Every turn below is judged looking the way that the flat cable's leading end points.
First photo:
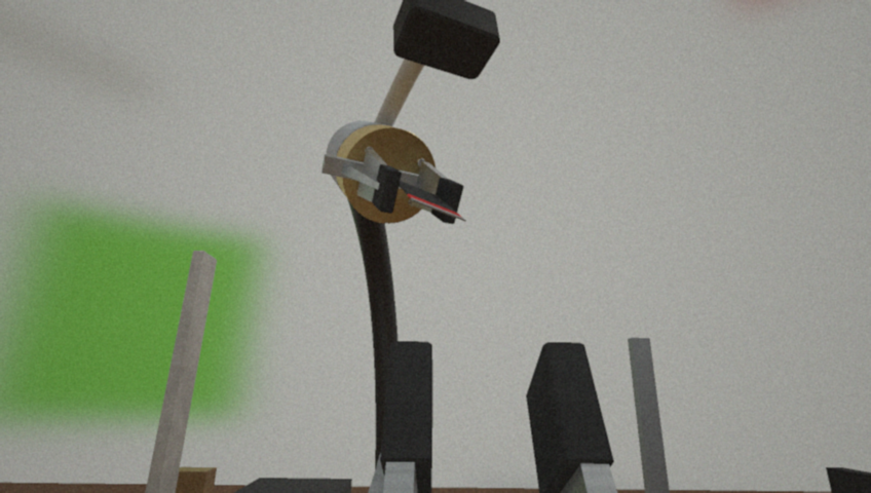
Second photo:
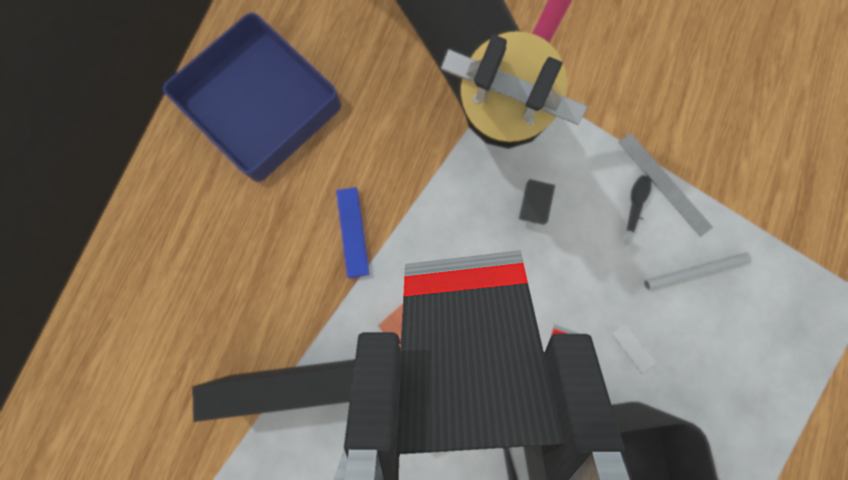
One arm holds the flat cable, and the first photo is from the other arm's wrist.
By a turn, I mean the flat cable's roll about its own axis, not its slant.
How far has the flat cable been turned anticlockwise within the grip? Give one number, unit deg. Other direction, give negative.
10
